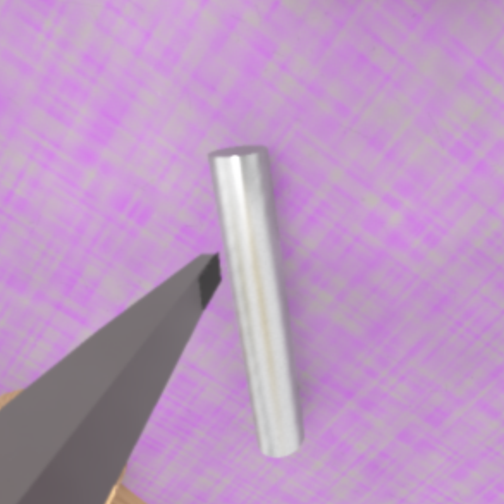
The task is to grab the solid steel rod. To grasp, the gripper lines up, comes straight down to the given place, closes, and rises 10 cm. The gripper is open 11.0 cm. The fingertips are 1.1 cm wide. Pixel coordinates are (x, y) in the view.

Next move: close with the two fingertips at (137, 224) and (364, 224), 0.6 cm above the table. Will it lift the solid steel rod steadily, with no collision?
No.
